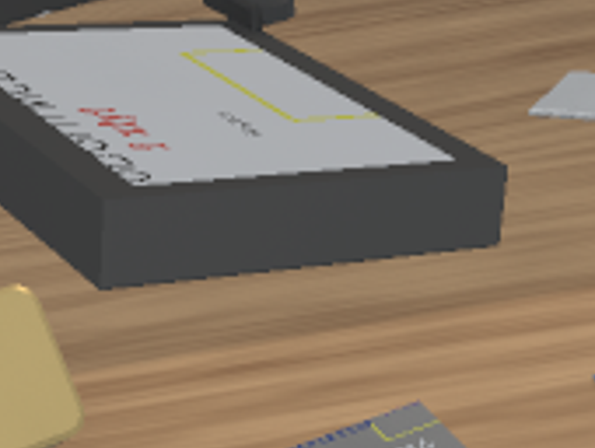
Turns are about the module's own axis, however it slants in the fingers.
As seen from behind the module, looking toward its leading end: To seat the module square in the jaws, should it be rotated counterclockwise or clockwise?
clockwise
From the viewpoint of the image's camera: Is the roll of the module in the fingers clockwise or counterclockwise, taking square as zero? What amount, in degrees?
clockwise, 13°
